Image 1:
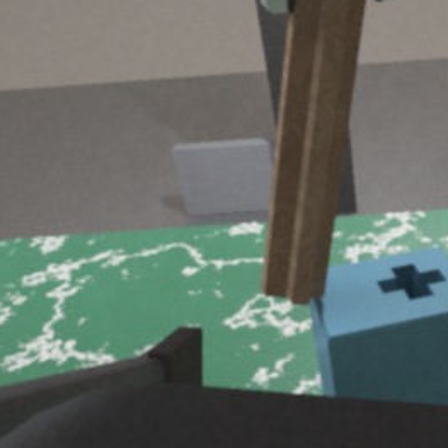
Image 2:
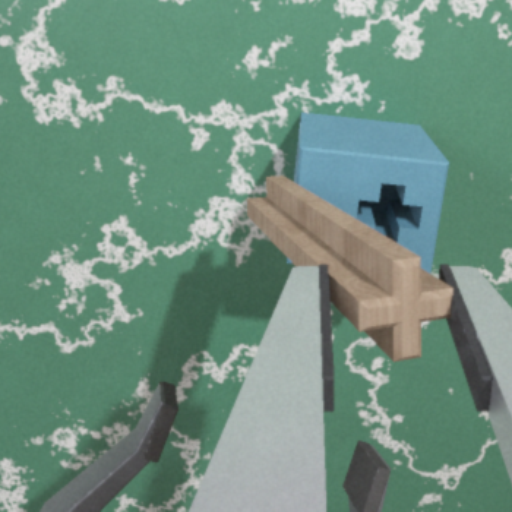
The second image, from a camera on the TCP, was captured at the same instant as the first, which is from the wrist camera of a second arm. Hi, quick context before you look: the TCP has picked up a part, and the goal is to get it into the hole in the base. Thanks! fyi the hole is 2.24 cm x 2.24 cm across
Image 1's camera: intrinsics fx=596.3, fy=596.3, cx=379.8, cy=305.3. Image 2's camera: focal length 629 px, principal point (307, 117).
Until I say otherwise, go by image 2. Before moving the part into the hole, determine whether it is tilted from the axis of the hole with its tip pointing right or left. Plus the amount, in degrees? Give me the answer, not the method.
Left, 18°

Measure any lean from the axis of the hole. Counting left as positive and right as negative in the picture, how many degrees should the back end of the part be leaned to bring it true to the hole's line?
18°

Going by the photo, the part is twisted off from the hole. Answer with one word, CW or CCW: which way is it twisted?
CCW

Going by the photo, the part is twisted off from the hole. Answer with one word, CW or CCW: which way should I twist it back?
CW

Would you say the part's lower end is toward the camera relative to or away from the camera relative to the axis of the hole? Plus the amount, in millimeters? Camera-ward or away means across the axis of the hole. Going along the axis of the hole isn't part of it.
Toward, 10 mm

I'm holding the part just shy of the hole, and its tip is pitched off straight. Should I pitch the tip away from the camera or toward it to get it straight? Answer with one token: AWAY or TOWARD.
TOWARD

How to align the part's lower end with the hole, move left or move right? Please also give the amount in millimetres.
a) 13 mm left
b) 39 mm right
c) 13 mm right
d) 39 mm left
b
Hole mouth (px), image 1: (411, 281)
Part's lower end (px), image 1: (292, 296)
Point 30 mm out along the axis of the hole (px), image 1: (408, 198)
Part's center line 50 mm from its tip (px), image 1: (311, 137)
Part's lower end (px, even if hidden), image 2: (274, 204)
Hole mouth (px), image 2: (389, 214)
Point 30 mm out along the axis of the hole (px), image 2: (402, 250)
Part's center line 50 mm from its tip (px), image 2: (321, 241)
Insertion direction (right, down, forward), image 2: [0.00, -0.21, 0.98]
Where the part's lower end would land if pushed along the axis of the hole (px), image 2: (274, 201)
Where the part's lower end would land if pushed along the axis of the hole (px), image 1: (293, 303)

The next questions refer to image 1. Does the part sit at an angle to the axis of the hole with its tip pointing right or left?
Left

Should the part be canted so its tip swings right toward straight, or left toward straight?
Right

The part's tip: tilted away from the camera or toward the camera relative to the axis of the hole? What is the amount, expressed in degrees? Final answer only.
Toward, 13°

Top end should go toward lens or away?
toward
